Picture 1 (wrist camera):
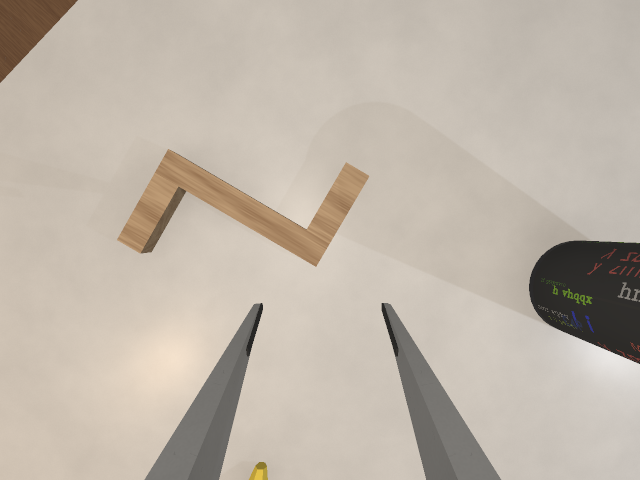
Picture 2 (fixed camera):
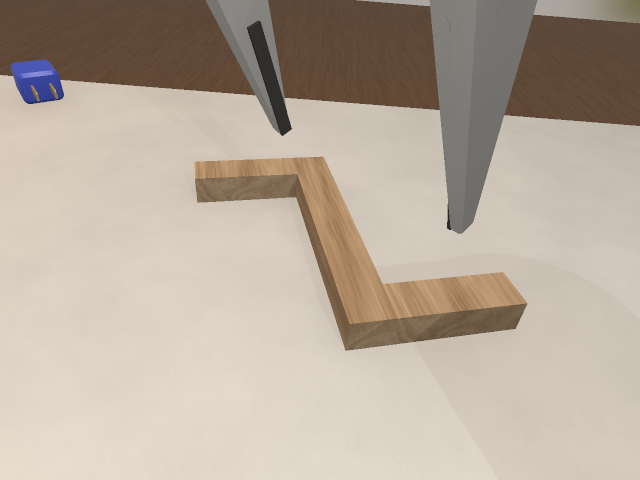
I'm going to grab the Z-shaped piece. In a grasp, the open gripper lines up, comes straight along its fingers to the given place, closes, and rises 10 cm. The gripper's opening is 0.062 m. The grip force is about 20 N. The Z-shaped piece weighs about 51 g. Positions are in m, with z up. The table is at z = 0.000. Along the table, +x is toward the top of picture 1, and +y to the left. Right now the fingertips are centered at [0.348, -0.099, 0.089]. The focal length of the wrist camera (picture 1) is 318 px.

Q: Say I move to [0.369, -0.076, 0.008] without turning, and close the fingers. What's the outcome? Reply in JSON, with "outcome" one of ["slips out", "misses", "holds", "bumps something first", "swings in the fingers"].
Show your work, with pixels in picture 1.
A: Open fingertips: [253, 254] and [333, 254]
Their height above the table: 0.008 m
Way in: clear.
The fingers overlap it by 0.010 m from their tips.
They meet a corner or a slope.
That's too steep for friction to hold.
Answer: {"outcome": "slips out"}

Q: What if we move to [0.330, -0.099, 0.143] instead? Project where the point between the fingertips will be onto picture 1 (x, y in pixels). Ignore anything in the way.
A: [322, 392]

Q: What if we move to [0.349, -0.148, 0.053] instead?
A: [400, 292]

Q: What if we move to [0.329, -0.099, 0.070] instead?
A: [322, 329]
